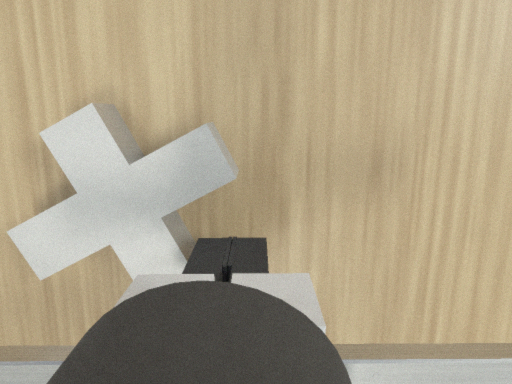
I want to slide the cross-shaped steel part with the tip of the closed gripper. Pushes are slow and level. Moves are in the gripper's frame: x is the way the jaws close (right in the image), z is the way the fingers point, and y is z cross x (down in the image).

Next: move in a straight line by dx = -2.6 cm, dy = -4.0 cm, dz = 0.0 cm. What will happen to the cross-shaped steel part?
It slides, and turns counterclockwise by about 25° (seen from above).
